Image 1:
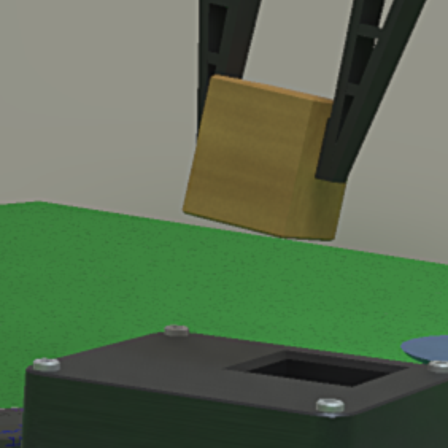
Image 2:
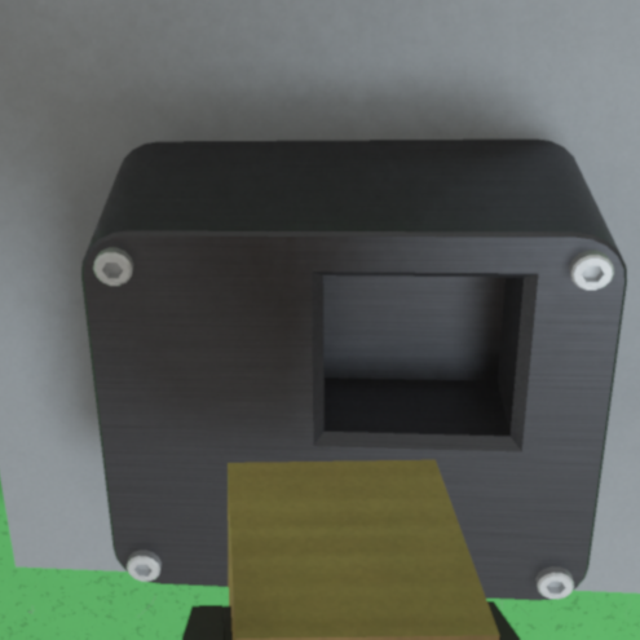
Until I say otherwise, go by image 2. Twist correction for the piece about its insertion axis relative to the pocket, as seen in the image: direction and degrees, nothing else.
counterclockwise 2°
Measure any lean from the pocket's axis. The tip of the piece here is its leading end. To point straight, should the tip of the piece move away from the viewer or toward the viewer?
toward
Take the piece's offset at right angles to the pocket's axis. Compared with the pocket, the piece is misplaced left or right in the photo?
Left
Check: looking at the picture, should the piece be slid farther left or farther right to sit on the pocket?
Farther right
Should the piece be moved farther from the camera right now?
No
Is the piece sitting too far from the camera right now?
Yes
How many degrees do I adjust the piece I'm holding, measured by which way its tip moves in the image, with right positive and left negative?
7°
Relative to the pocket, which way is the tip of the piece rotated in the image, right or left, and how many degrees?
Left, 7 degrees
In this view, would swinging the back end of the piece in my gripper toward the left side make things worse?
No
